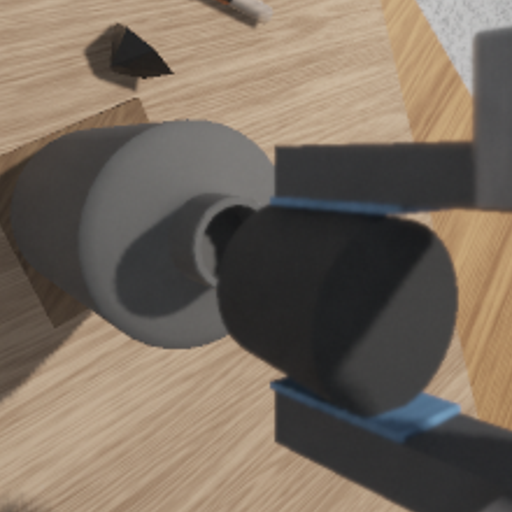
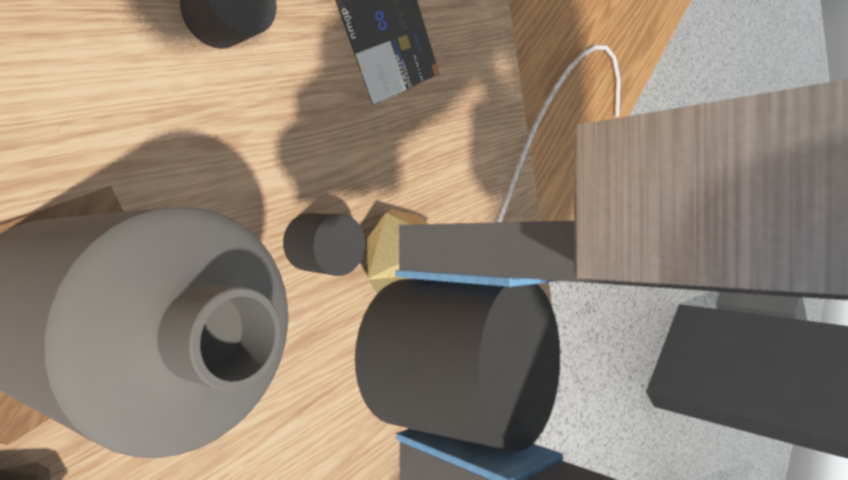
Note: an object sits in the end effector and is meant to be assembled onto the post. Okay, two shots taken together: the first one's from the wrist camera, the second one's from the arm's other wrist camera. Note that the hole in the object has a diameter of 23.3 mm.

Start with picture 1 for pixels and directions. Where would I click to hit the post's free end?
(237,244)

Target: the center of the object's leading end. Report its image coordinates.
(287,278)

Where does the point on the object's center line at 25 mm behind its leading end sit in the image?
(389,316)

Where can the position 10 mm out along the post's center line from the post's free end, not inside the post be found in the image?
(259,250)

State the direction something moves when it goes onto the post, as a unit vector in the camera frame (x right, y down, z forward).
[-0.58, -0.02, 0.82]

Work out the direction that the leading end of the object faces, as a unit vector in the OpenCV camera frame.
[-0.58, -0.06, 0.81]

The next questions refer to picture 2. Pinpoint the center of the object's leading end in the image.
(405,350)

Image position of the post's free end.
(239,338)

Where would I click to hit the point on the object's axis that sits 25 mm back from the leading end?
(522,362)

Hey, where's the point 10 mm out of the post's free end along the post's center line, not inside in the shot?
(267,343)

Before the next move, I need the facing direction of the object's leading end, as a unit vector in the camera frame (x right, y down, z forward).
[-0.78, 0.05, 0.62]

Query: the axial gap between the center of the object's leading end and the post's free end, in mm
37.7 mm

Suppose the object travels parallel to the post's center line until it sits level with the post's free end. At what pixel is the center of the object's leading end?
(282,331)

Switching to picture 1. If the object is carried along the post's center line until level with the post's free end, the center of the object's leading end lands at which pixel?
(192,248)

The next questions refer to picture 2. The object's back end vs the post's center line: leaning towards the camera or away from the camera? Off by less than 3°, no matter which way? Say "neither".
neither

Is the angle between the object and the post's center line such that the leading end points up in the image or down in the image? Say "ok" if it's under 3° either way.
ok

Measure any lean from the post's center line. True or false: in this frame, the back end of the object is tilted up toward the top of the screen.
True

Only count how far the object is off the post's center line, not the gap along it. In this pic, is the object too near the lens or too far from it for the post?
Too far

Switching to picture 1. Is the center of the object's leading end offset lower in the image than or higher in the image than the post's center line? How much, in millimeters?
Lower, 3.6 mm

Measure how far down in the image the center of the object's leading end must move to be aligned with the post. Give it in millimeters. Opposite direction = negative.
-3.6
